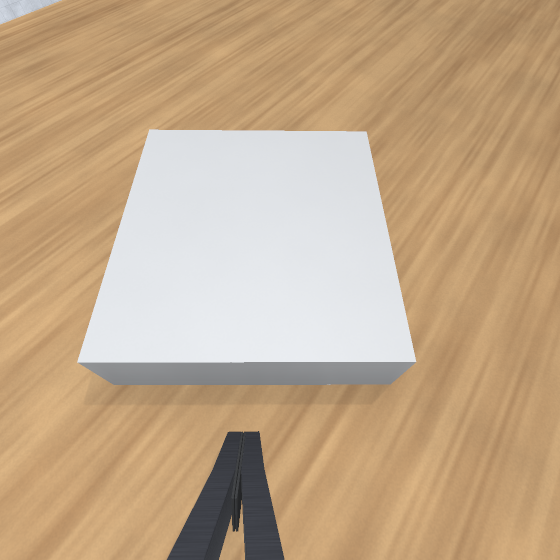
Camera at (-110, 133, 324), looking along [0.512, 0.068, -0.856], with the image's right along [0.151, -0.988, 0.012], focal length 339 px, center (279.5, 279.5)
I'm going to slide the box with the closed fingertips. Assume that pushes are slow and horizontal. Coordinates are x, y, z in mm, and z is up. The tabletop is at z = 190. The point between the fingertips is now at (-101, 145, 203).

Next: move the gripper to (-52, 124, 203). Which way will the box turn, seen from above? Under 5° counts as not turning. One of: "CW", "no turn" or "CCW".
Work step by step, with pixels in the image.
The push goes from (243, 445) to (321, 318).
In the image, it goes mostly up.
The center of mass is at (255, 242).
The push's line passes right of the center of mass.
Pushing up, right of the center of mass, turns it counterclockwise.
Answer: CCW
